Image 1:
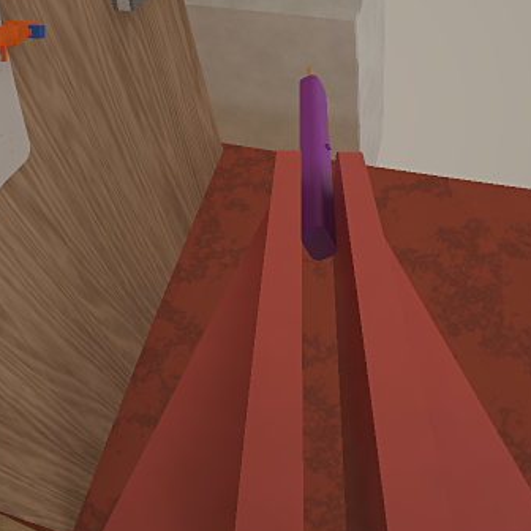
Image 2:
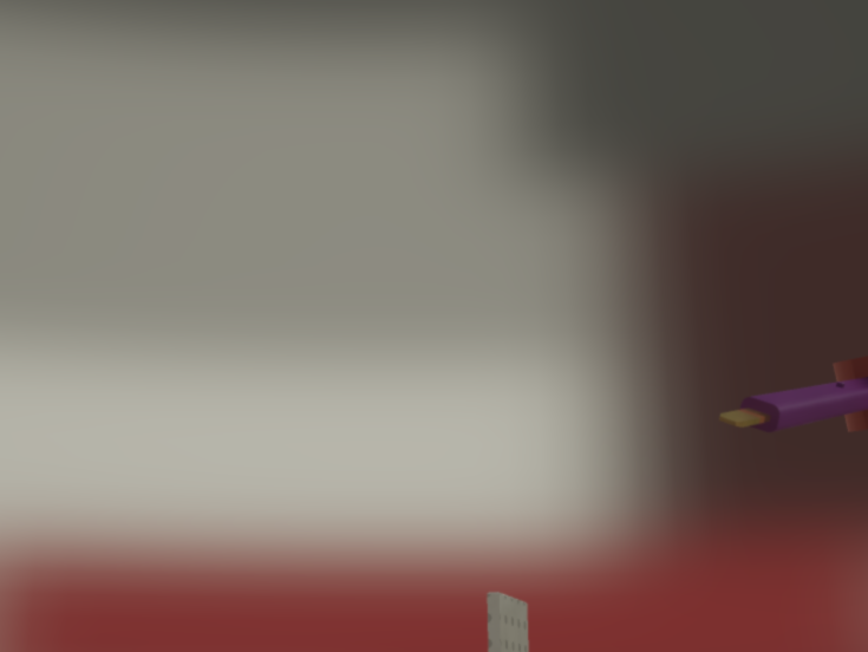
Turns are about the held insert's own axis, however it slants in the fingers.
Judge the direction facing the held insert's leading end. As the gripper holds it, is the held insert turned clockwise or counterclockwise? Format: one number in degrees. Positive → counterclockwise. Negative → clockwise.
-27
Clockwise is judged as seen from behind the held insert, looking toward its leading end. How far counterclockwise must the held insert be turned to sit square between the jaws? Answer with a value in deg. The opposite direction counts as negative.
-27
